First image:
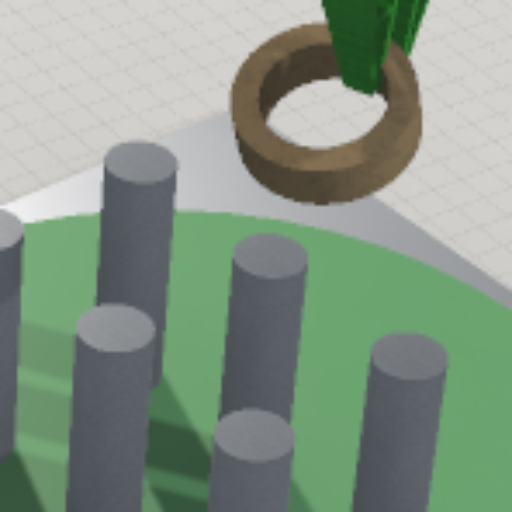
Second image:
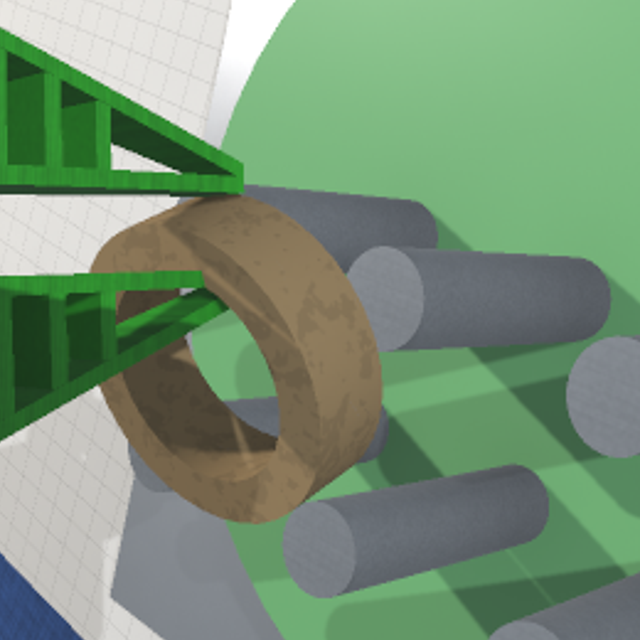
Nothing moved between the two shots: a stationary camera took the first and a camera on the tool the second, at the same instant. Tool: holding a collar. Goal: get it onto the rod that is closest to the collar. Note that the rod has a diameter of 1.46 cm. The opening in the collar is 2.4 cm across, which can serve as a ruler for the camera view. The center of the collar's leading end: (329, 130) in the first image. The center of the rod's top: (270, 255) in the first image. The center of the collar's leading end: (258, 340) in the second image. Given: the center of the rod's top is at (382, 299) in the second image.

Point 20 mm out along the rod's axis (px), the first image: (279, 169)
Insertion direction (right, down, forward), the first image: [-0.13, 0.81, 0.57]

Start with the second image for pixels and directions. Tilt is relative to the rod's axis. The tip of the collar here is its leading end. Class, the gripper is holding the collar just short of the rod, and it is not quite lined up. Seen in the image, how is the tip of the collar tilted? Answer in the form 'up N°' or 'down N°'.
up 21.5°

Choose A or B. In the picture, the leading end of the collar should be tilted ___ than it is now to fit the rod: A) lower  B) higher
A
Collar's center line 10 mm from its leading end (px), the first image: (324, 96)

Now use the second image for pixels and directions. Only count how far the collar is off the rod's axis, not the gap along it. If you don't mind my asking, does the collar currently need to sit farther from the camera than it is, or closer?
farther

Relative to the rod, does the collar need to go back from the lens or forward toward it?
Back from the lens, 11.8 mm.
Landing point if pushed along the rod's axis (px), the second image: (451, 333)
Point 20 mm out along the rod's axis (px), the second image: (282, 299)
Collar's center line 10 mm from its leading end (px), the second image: (195, 377)
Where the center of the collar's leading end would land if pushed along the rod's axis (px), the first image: (312, 289)
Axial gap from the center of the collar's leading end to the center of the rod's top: 36.3 mm

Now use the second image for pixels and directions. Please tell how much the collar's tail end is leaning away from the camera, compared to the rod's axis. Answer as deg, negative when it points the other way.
0.9

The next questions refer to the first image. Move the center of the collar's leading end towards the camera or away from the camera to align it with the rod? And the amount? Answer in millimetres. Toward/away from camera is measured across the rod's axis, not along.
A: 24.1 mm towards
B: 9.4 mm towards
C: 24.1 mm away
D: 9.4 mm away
D
